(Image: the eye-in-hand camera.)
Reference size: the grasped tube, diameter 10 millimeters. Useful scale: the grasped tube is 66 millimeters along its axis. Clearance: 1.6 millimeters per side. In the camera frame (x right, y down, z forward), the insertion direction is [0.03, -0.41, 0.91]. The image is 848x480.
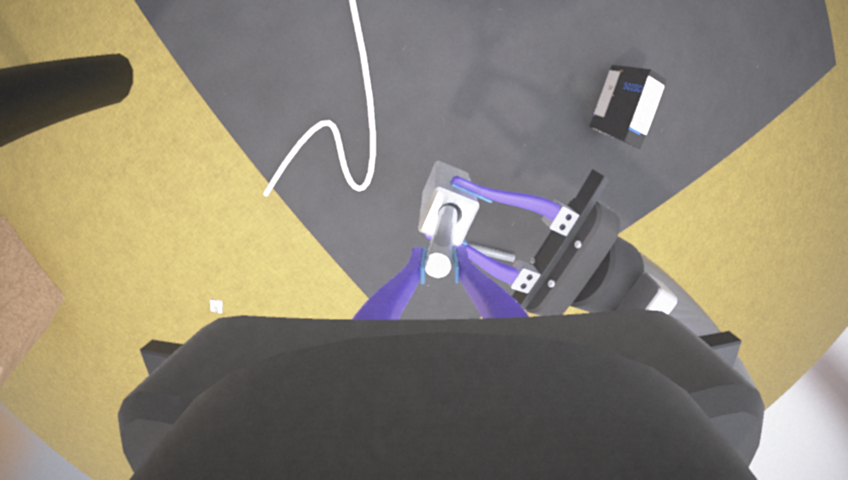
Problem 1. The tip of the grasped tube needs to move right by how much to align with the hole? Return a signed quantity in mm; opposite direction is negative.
1
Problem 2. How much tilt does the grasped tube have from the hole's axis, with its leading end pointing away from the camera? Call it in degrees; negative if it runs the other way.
3
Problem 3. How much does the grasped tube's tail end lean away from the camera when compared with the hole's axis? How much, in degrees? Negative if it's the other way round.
-3
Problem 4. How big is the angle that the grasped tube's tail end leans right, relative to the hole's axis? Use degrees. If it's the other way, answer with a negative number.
-5
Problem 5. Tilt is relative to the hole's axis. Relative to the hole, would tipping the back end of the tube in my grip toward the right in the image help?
Yes
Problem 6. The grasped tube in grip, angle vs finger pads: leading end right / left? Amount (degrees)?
right, 5 deg
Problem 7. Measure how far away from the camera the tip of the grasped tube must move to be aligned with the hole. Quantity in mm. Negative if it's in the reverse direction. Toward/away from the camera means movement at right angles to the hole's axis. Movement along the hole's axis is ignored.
3
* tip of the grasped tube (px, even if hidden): (448, 214)
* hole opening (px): (449, 214)
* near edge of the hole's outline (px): (448, 203)
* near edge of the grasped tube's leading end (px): (447, 206)
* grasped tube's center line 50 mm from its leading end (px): (440, 249)
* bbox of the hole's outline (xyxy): [438, 203, 461, 225]
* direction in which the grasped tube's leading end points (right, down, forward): [0.12, -0.36, 0.92]
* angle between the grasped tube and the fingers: 8 deg
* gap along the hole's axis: 6 mm
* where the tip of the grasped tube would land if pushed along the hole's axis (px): (447, 210)
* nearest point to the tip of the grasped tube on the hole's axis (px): (450, 218)
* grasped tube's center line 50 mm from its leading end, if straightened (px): (451, 254)
